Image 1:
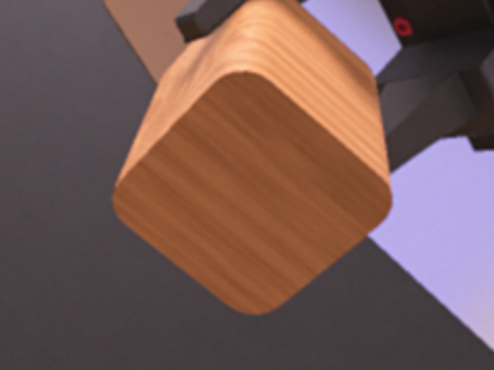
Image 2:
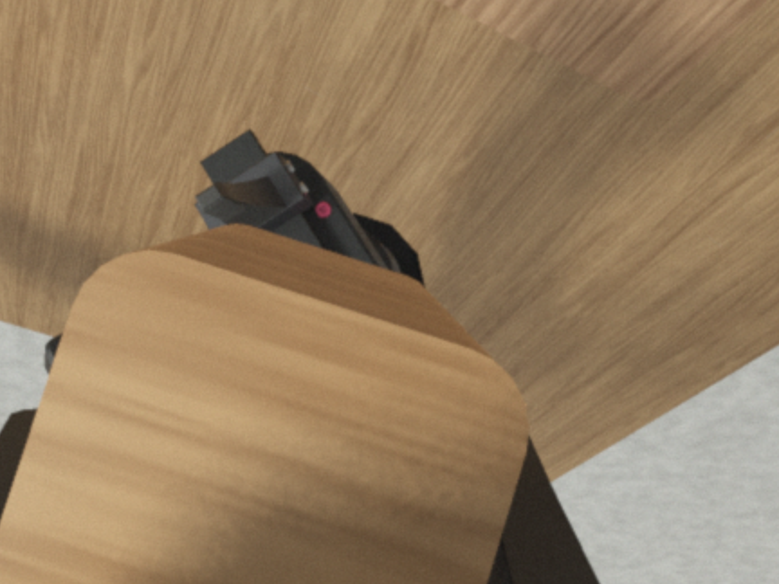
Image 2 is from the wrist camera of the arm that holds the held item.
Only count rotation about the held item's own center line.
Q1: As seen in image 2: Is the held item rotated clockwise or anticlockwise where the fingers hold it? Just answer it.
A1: clockwise
